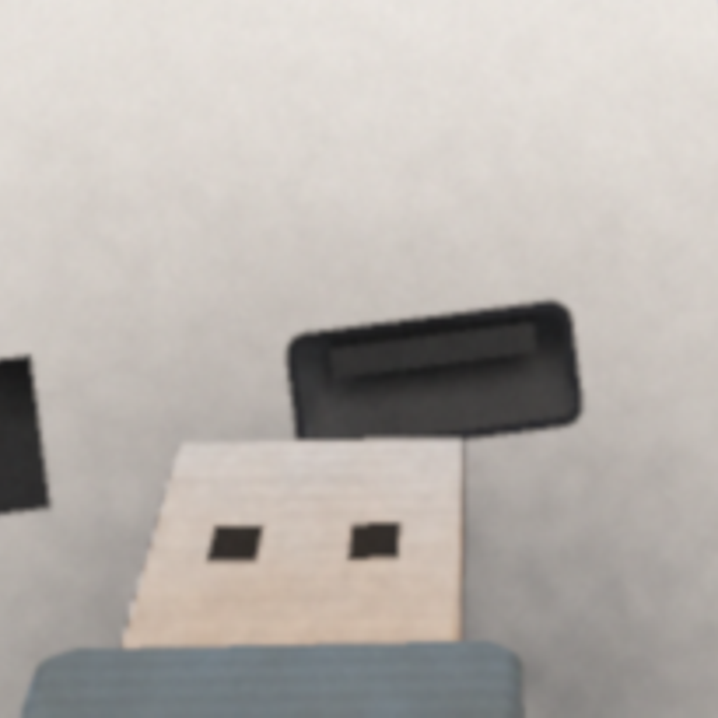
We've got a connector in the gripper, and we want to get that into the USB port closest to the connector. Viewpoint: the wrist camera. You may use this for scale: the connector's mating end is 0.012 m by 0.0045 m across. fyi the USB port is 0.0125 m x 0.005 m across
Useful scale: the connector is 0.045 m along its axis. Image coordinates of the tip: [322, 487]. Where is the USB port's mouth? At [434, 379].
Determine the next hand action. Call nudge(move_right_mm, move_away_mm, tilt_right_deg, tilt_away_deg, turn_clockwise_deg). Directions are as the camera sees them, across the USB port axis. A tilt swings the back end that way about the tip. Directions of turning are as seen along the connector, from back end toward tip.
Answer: nudge(4.2, -1.0, -2, -5, -7)
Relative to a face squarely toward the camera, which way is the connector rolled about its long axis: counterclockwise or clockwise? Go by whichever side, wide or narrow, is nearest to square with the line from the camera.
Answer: counterclockwise
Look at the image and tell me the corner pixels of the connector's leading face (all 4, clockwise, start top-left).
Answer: [177, 439], [465, 434], [466, 535], [179, 540]
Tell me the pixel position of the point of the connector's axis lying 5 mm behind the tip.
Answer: [307, 582]
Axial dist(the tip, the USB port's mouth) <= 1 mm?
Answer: no
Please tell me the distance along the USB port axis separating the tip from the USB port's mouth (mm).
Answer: 7 mm
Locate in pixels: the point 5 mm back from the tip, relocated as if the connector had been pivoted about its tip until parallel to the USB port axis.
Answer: [305, 572]
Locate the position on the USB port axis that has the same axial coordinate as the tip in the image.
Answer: [425, 477]
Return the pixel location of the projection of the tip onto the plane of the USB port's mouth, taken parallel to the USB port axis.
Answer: [341, 388]
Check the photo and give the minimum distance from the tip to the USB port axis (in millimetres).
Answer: 4 mm
